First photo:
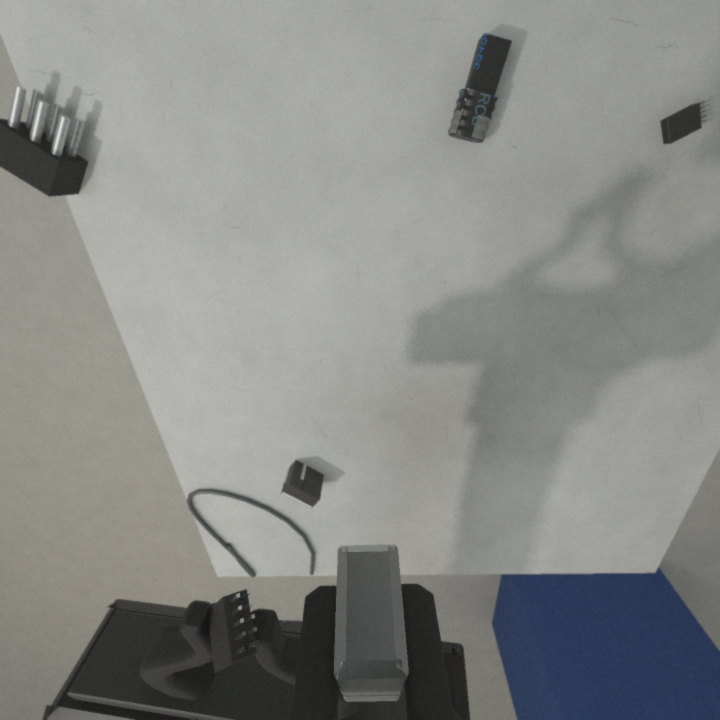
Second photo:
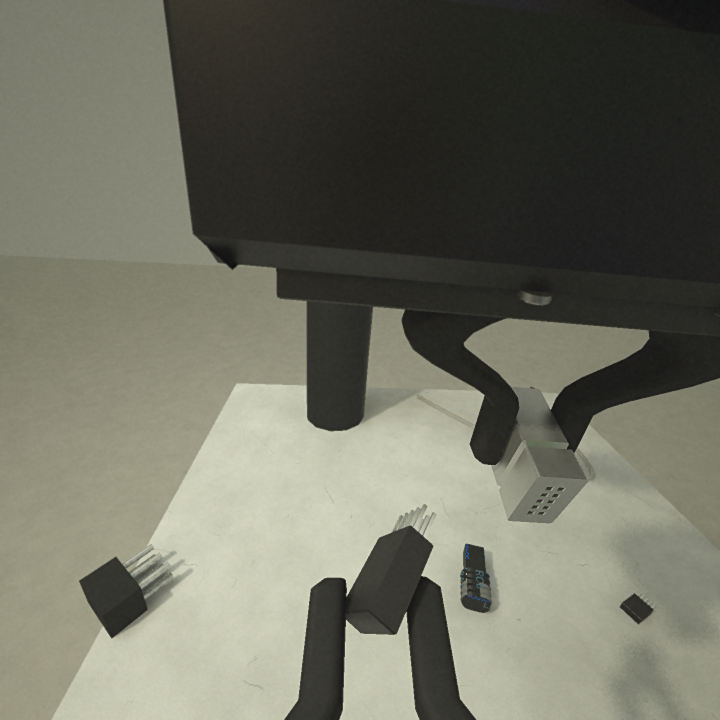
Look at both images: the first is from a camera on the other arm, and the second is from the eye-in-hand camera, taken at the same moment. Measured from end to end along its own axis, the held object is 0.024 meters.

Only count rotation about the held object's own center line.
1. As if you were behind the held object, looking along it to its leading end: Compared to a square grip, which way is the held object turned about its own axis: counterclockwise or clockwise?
Clockwise
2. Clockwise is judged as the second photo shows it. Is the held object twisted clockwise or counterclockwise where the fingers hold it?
Clockwise
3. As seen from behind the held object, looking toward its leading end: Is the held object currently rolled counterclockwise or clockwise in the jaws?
Clockwise
